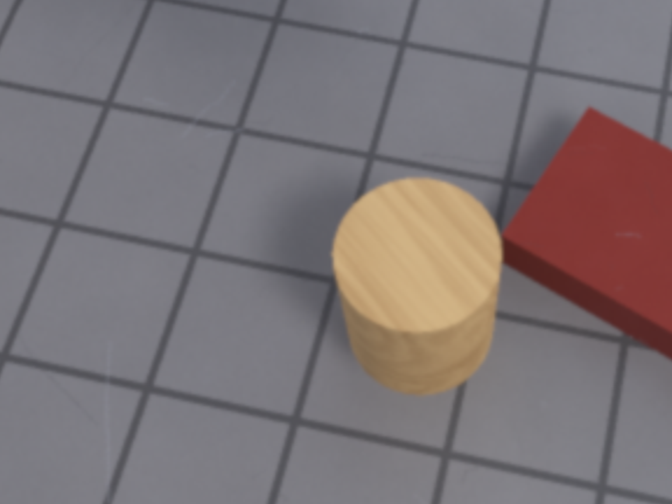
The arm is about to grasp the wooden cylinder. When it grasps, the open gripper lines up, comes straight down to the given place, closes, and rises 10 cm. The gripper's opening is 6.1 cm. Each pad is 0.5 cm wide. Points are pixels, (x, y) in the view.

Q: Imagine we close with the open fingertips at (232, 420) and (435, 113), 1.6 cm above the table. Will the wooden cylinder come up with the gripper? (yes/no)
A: no
